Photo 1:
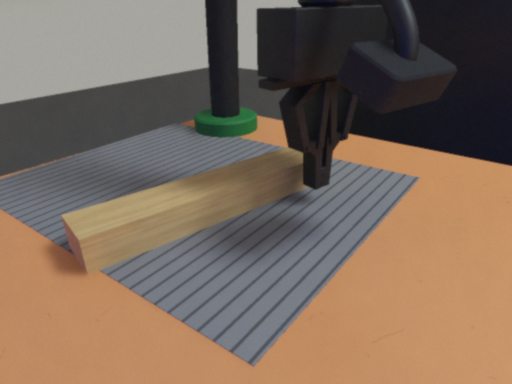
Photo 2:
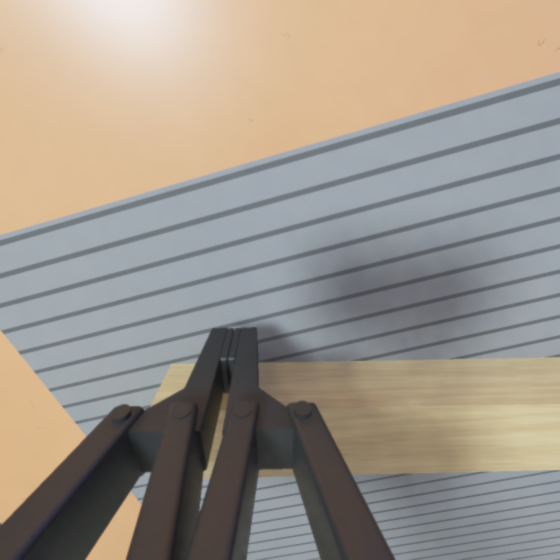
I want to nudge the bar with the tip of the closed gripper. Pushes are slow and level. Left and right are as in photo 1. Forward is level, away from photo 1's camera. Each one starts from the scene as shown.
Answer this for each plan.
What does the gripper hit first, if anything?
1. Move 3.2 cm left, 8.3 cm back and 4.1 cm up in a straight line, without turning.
Nothing
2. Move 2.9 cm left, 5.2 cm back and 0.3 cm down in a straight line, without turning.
Nothing
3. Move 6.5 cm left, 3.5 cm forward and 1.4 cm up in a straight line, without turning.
The bar
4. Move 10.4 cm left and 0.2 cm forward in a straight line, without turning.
The bar
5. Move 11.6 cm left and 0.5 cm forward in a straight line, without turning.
The bar
